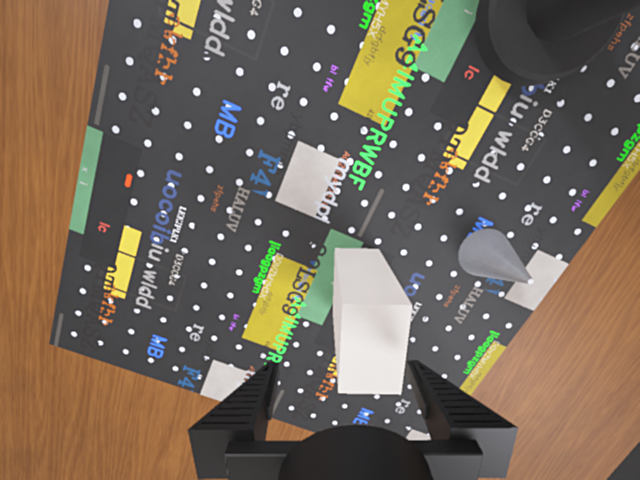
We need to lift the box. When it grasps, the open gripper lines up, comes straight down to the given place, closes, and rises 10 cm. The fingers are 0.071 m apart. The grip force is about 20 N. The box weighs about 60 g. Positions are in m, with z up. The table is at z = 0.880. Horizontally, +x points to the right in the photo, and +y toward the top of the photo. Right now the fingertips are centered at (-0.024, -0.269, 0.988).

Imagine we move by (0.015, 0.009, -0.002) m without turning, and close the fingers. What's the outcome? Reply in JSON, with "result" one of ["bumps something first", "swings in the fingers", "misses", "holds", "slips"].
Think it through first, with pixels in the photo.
Open fingertips: (305, 351) and (432, 350)
Their height above the table: 0.106 m
Way in: clear.
Between the pads: nothing. They close 0.009 m short of it.
Answer: {"result": "misses"}

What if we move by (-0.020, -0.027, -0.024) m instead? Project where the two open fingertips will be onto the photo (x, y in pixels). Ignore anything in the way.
(256, 374) and (362, 373)

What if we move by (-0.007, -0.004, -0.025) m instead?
(275, 345) and (384, 344)

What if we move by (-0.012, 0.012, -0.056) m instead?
(273, 299) and (369, 298)

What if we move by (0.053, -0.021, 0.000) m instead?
(372, 398) and (494, 397)

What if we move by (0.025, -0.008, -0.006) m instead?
(324, 371) and (444, 370)

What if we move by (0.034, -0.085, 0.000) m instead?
(337, 474) and (446, 474)

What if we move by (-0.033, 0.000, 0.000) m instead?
(221, 366) and (347, 365)
